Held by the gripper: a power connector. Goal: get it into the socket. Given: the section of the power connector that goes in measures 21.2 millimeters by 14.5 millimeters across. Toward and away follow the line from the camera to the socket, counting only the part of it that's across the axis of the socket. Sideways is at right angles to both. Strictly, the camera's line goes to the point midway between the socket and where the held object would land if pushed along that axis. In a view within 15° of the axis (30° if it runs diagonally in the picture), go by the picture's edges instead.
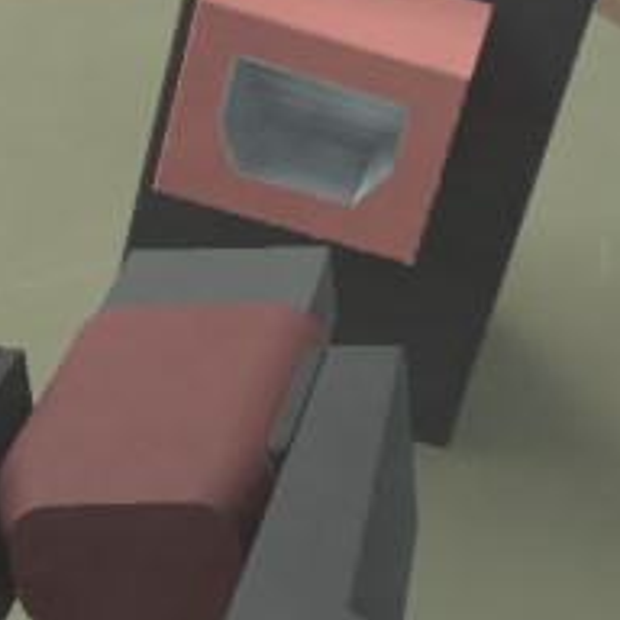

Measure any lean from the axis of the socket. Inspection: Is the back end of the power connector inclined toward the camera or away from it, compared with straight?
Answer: The back end is inclined 2° toward the camera.
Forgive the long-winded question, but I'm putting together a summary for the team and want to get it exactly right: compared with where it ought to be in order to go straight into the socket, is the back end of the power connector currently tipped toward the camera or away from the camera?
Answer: Toward
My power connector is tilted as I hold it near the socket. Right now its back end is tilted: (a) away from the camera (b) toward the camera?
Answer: b
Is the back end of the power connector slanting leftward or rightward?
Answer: It slants rightward.
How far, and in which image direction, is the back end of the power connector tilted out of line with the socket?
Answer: 2° to the right
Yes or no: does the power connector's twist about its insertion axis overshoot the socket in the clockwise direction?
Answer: No
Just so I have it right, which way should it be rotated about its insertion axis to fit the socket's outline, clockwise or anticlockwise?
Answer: Clockwise
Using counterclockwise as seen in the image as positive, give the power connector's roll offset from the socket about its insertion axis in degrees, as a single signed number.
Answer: 19
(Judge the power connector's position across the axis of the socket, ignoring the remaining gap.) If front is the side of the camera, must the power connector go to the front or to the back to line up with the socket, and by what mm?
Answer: To the front, 5.4 mm.
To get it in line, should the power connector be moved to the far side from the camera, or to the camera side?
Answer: To the camera side, 5.4 mm.
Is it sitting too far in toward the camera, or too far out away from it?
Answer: Too far out away from it
